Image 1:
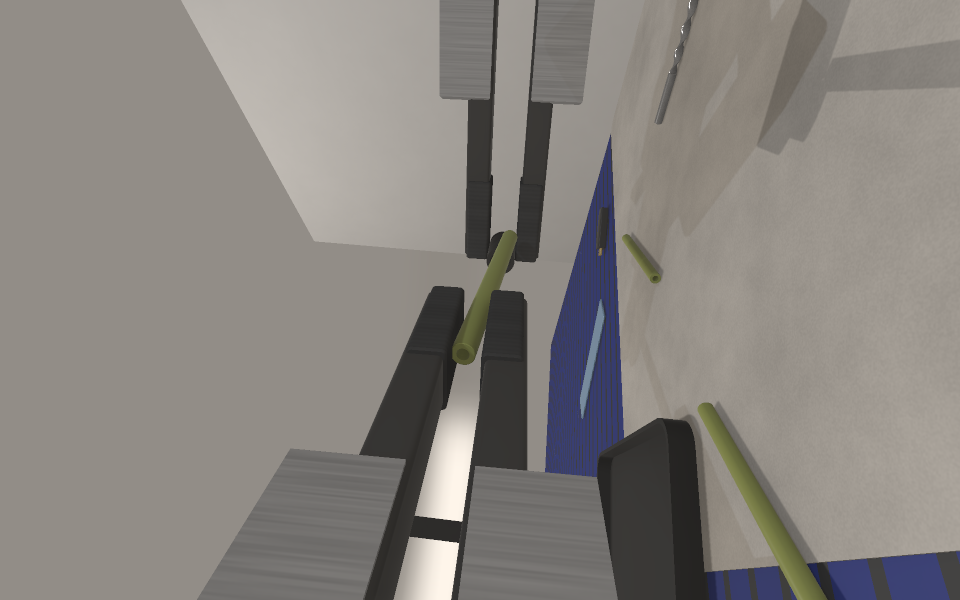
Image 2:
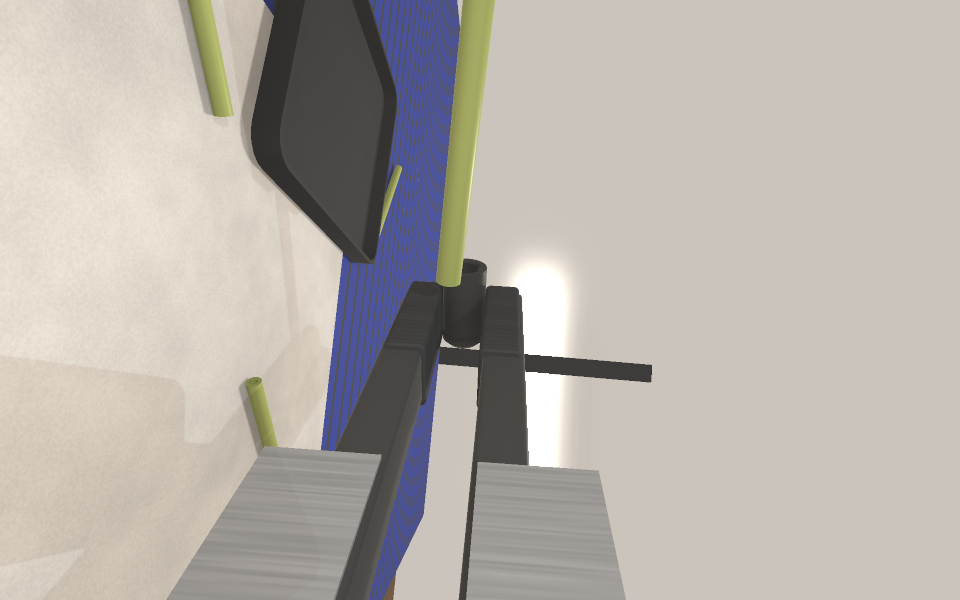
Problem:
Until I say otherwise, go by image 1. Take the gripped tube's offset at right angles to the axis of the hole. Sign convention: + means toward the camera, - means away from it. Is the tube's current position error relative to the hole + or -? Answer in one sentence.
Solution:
The error is +.
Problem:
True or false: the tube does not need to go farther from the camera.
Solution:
False
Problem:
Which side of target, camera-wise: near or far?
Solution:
Near.
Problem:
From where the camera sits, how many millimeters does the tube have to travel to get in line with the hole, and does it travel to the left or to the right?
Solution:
2.8 mm, to the left
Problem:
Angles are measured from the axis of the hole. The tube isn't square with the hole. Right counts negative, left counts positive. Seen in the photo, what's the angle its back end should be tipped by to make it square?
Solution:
-5.3°
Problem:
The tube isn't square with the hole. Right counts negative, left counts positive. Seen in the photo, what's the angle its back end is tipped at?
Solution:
5.3°
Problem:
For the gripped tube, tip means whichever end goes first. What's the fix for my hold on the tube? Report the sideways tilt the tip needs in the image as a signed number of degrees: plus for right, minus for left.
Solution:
-5.3°
